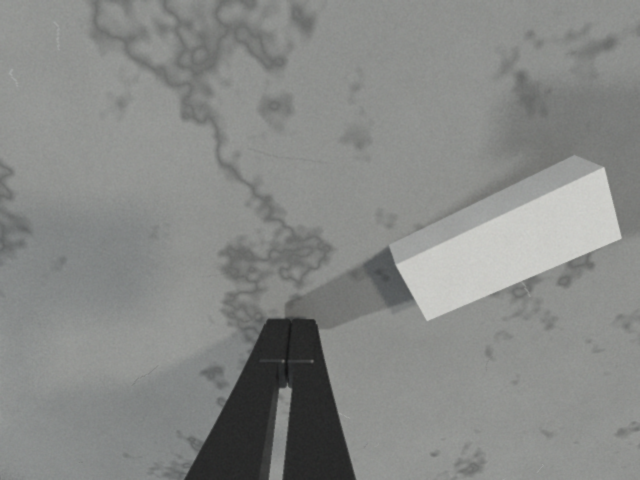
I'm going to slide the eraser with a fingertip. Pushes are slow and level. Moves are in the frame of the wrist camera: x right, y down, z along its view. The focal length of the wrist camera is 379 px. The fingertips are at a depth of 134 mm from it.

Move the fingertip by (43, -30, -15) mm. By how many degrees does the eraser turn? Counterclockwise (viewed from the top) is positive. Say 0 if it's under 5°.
-11

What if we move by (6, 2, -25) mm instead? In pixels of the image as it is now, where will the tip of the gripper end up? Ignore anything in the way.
(304, 360)

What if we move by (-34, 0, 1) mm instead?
(196, 330)
